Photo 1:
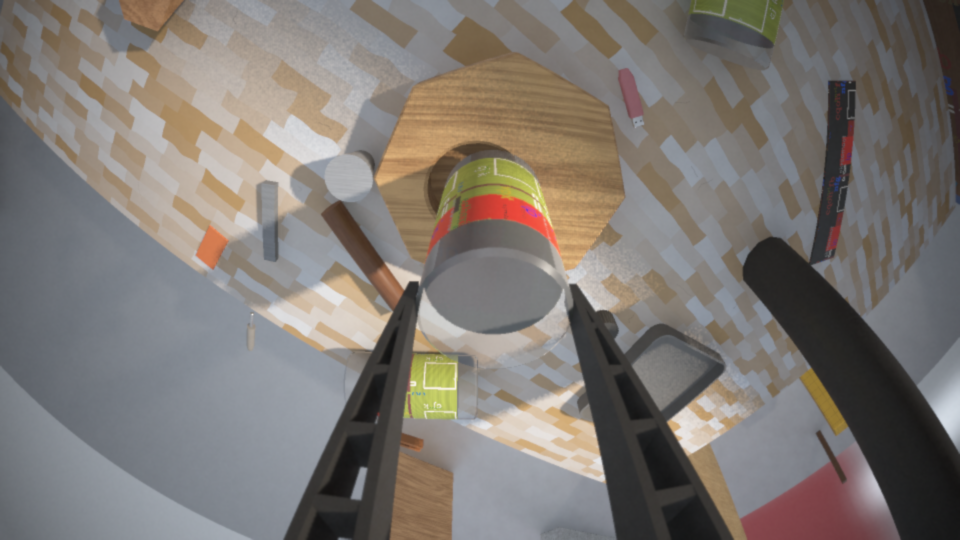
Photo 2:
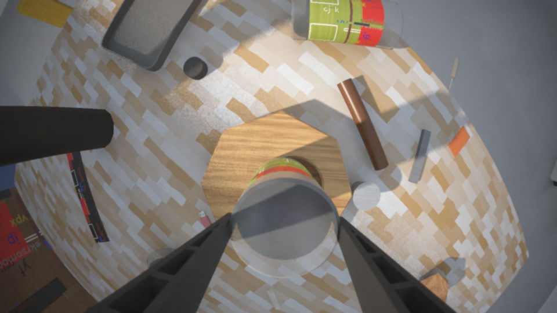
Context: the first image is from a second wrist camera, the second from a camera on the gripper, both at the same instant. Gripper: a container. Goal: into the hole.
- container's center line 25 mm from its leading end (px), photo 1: (492, 212)
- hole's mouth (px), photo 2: (292, 187)
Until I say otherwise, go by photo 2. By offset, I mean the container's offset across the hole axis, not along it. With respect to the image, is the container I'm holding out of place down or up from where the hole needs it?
up
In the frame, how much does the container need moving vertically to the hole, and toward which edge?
1.6 mm, toward the bottom edge
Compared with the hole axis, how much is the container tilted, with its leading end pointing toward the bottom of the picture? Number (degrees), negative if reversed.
1.6
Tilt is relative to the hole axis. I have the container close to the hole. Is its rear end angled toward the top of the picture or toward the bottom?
Top
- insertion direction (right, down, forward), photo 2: [0.04, -0.14, 0.99]
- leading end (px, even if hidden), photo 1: (492, 194)
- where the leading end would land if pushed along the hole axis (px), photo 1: (492, 193)
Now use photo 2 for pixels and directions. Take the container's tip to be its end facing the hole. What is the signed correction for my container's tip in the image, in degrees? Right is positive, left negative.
2.1°
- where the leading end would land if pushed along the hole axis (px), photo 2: (282, 185)
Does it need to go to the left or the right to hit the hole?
right
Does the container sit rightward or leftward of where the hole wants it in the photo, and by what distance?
Leftward, 9.8 mm
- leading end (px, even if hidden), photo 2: (282, 186)
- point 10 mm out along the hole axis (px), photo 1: (476, 197)
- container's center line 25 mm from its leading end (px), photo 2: (282, 192)
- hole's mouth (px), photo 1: (475, 191)
